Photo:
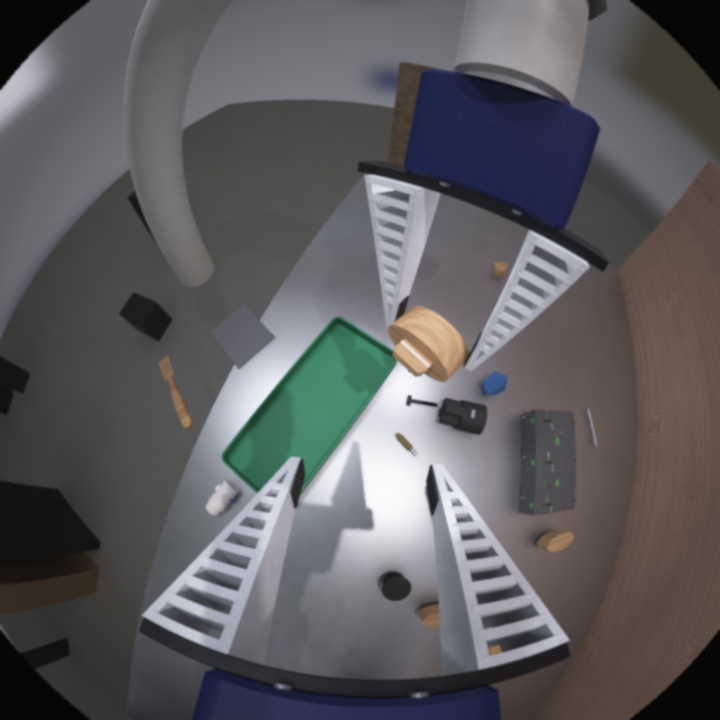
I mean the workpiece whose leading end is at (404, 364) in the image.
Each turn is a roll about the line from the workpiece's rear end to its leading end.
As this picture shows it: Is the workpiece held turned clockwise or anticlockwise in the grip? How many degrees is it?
8 degrees clockwise
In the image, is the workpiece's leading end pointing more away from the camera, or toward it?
toward
